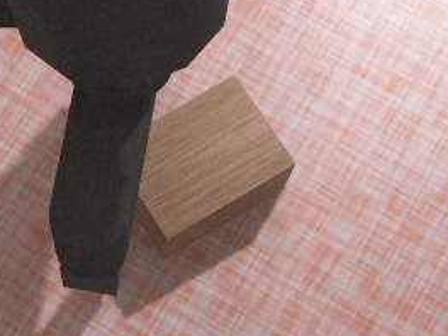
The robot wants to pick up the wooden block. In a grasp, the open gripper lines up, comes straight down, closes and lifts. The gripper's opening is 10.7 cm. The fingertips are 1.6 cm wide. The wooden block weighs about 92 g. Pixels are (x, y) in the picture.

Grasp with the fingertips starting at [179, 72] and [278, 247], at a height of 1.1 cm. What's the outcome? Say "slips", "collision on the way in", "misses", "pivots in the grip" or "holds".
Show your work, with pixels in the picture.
Way in: clear.
The fingers overlap it by 2.7 cm from their tips.
Width at the pads: 5.5 cm
Once gripped, the pads press on it head-on.
Weight: about 92 g
Center of mass: [198, 168], 1.8 cm horizontally from the middle of where it's gripped
The pads can hold that.
Answer: holds
